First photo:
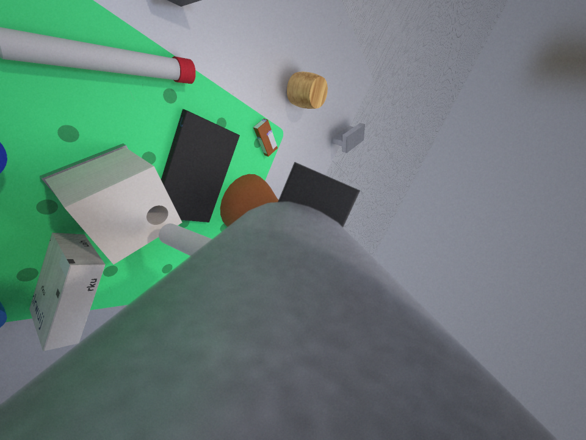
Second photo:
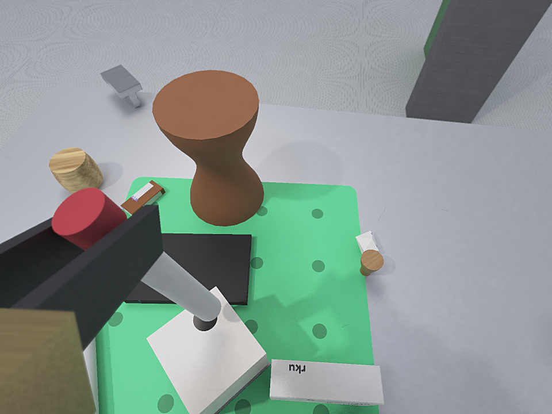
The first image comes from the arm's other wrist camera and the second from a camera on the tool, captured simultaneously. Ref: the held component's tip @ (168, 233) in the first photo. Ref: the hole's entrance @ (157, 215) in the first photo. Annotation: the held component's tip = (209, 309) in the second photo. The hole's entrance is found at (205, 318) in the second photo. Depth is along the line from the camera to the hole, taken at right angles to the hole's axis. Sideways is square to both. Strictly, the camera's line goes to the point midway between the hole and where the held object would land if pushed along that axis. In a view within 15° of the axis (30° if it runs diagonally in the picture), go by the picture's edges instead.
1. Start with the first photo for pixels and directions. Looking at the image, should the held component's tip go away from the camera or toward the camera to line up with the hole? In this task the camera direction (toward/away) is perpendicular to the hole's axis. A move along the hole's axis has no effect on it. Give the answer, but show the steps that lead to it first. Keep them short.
The first photo: tip at (168, 233), hole at (157, 215)
The second photo: tip at (209, 309), hole at (205, 318)
Let g be the gap along the axis, d the offset away from the first photo's camera, and s the offset downward in the first photo
s ≈ 4.6 mm
In the first photo it looks 14.6 mm out along the axis: 0.56 g + 0.83 d - 0.01 s = 14.6
In the second photo it looks 5.6 mm across the axis (right is positive): 0.98 d + 0.21 s = 5.6
Solving: g = 19.1 mm, d = 4.7 mm
So: toward
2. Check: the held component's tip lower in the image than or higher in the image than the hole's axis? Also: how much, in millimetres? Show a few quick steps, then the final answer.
Tip at (168, 233), hole at (157, 215)
Gap along the axis ≈ 19.2 mm
Pushed straight in, it lands at (156, 222)
Its miss has a component of 6.2 px down in the image
Scale that way ≈ 1.35 px/mm
Offset = 6.2 / 1.35 = 4.6 mm
So: 4.6 mm lower
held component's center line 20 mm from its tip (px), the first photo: (183, 239)
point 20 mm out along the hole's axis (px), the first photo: (169, 225)
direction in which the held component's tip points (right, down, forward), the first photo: [-0.80, -0.21, 0.56]
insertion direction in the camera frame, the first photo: [-0.73, -0.40, 0.54]
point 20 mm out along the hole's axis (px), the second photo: (199, 310)
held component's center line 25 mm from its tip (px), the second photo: (193, 296)
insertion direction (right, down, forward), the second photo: [0.00, 0.55, 0.84]
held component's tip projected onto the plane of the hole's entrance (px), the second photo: (214, 316)
